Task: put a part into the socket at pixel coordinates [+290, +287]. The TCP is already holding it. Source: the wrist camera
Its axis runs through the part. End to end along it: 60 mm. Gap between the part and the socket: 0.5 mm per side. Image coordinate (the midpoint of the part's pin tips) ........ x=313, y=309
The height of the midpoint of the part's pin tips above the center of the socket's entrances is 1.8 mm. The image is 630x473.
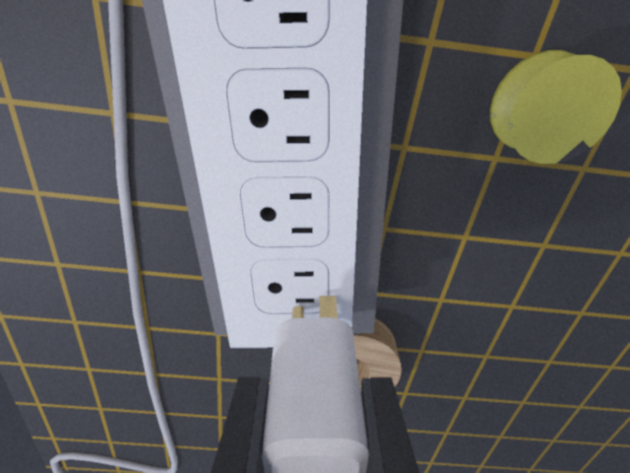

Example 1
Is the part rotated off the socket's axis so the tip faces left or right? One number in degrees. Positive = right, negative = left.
-0.7
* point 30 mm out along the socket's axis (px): x=285, y=350
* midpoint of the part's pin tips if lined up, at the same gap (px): x=290, y=290
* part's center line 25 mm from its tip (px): x=314, y=363
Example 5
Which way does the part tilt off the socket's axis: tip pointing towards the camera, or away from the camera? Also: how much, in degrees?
1.2 degrees towards
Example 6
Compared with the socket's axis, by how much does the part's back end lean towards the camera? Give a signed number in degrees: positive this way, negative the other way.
-1.2
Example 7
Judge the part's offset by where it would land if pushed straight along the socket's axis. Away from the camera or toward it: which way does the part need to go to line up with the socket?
toward
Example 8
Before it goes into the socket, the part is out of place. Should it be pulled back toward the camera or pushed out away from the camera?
Pulled back
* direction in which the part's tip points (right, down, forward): [-0.01, -0.54, 0.84]
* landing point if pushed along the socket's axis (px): x=313, y=305
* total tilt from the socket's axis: 1.4 degrees
